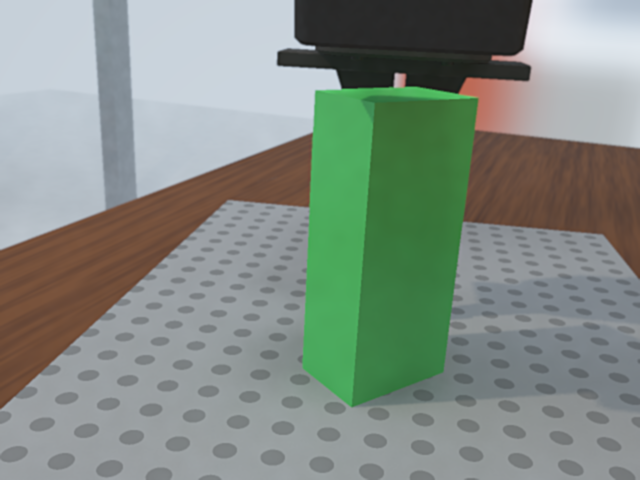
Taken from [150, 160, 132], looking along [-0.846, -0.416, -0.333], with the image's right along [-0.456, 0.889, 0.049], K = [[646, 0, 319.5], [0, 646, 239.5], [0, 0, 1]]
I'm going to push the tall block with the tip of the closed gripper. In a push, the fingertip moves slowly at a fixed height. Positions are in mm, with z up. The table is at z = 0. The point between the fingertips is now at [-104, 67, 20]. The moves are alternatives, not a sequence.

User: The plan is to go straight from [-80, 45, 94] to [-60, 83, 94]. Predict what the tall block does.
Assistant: It starts to tip over.

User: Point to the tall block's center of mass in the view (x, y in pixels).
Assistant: [384, 242]

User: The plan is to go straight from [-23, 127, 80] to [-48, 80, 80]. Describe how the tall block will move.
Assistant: It starts to tip over.
